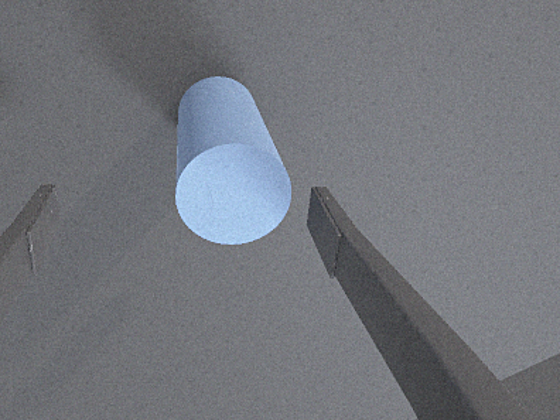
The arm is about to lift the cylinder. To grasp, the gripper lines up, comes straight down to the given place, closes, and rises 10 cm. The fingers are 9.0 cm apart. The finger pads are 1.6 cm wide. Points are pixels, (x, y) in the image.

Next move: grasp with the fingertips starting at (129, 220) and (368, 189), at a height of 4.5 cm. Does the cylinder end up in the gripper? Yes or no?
No
